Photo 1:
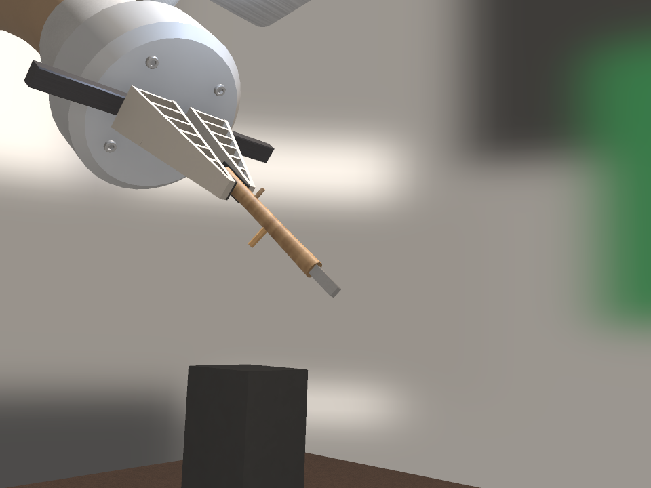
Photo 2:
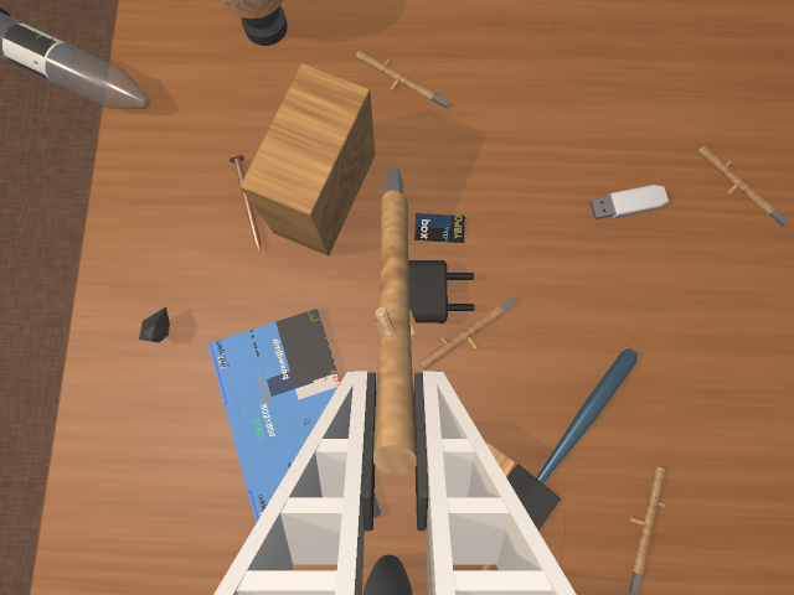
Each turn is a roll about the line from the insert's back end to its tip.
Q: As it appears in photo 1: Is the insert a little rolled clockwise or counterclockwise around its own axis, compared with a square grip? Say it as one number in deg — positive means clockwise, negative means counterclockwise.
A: 17
